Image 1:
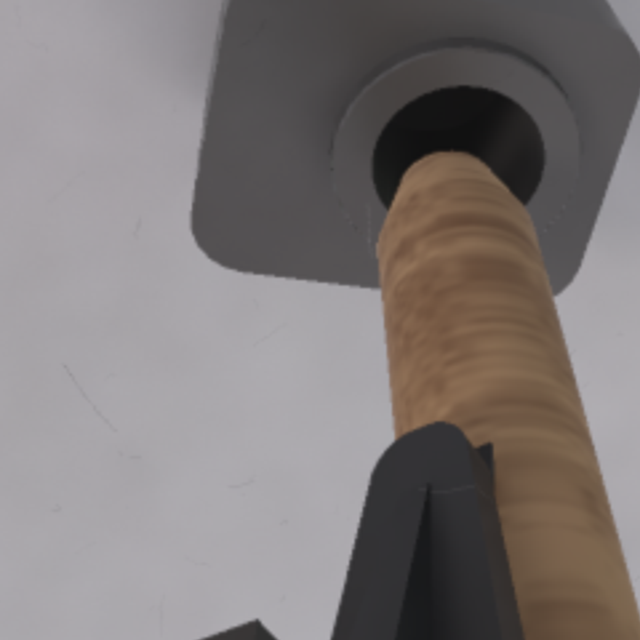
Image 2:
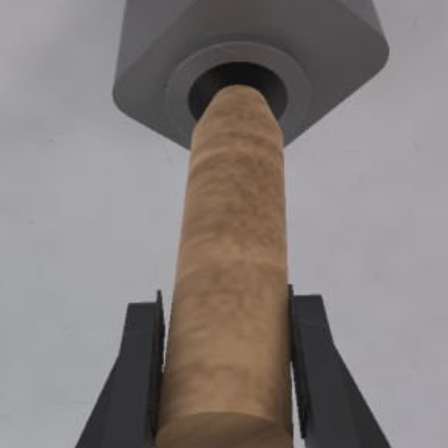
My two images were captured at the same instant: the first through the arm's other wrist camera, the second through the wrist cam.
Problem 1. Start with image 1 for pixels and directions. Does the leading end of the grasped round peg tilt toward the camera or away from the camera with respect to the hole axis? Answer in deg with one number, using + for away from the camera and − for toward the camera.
-5

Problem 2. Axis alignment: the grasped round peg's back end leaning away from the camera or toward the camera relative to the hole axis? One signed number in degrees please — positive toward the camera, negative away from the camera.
-5

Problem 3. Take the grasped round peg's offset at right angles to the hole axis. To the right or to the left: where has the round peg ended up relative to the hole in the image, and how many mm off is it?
To the left, 2.7 mm

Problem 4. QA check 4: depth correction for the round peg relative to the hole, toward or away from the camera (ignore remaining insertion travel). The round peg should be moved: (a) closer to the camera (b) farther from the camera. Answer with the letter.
a

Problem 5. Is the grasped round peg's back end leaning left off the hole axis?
Yes

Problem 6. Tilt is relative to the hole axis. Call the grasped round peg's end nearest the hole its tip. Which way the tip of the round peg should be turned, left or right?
It should be turned to the left.

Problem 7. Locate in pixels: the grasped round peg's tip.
[447, 191]

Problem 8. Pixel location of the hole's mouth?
[459, 164]

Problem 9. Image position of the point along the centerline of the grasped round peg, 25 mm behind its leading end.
[467, 303]

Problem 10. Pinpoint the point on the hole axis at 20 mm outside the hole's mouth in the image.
[478, 236]

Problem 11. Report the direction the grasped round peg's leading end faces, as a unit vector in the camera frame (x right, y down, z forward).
[-0.16, -0.56, 0.81]

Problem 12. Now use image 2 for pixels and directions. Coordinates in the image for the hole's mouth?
[238, 100]

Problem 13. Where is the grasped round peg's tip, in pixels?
[239, 107]

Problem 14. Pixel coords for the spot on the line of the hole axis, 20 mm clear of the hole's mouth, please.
[241, 156]

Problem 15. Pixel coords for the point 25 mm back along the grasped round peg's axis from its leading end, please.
[236, 177]

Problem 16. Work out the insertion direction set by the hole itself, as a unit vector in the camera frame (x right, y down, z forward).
[-0.05, -0.65, 0.75]

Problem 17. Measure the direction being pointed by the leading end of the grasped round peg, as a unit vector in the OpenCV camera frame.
[0.02, -0.62, 0.79]

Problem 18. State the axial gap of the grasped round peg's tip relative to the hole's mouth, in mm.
5.5 mm

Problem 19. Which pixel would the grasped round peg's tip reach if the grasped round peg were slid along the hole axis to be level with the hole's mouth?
[238, 92]

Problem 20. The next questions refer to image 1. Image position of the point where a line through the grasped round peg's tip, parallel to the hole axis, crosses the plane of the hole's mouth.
[442, 172]
